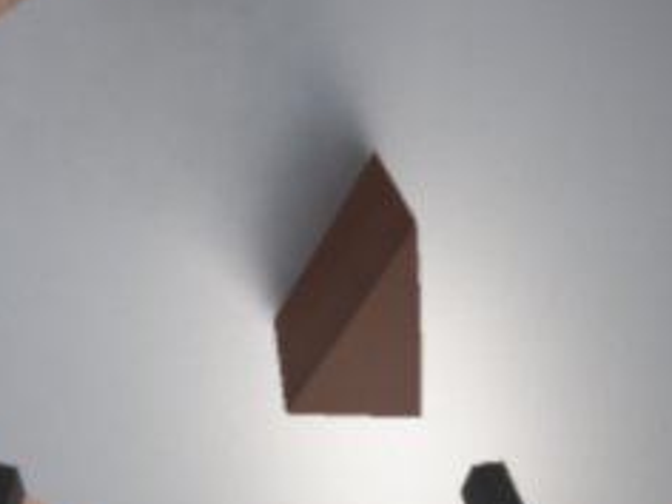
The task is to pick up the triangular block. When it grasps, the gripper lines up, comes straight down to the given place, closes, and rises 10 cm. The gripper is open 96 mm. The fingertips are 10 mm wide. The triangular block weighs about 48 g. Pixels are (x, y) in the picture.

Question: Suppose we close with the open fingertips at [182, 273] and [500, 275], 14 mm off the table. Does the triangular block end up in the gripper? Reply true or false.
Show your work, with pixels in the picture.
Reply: Way in: clear.
The fingers overlap it by 29 mm from their tips.
Width at the pads: 24 mm
Once gripped, the pads press on it about 20° from head-on.
Weight: about 48 g
Center of mass: [359, 312], 8 mm horizontally from the middle of where it's gripped
The pads can hold that.
Answer: true
